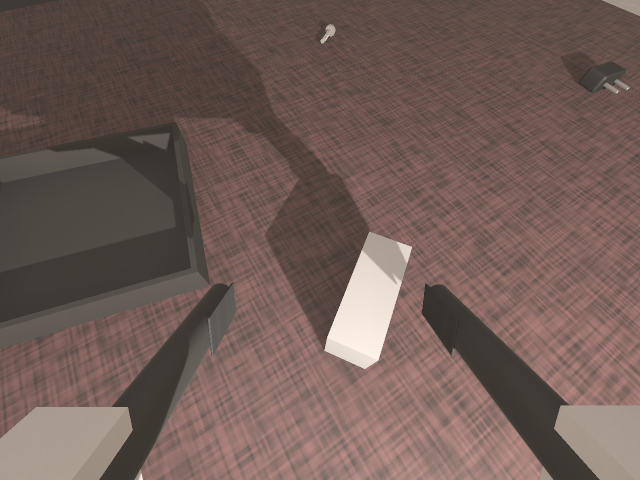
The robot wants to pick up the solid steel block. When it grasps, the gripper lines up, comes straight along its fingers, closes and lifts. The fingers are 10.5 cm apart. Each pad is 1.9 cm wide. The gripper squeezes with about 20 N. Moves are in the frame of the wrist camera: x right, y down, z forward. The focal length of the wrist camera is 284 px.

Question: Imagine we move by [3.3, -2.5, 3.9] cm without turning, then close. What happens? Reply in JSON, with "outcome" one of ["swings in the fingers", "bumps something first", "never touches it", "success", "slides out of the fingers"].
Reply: {"outcome": "swings in the fingers"}

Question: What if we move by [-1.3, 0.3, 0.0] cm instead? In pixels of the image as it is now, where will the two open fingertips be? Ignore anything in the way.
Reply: [211, 303] and [400, 303]

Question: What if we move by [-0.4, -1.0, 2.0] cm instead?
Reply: [238, 274] and [405, 275]

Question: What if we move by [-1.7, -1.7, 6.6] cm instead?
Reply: [239, 258] and [372, 259]

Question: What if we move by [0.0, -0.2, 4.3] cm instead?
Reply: [253, 282] and [401, 282]
